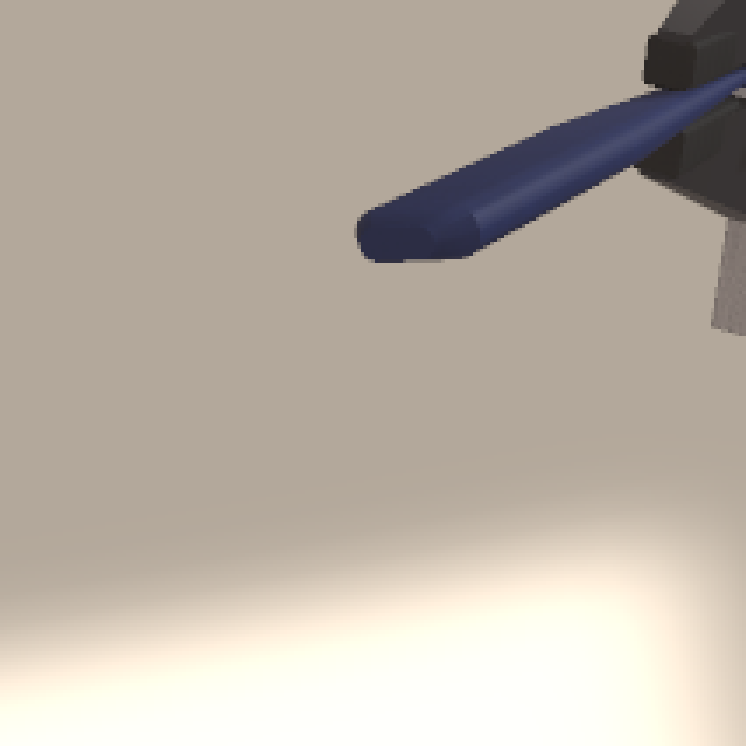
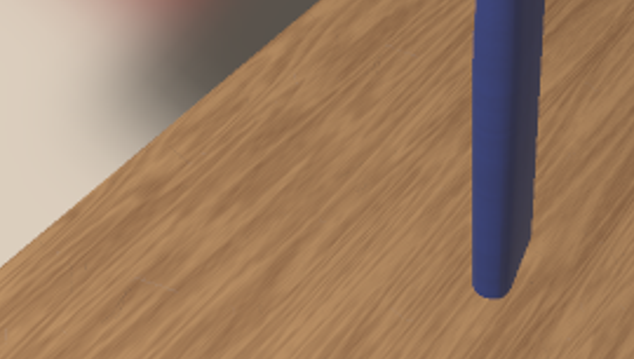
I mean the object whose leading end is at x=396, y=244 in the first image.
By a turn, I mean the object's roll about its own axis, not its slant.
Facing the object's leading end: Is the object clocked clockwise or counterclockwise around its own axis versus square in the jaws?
Counterclockwise
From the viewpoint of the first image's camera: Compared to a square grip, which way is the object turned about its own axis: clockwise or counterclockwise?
Counterclockwise
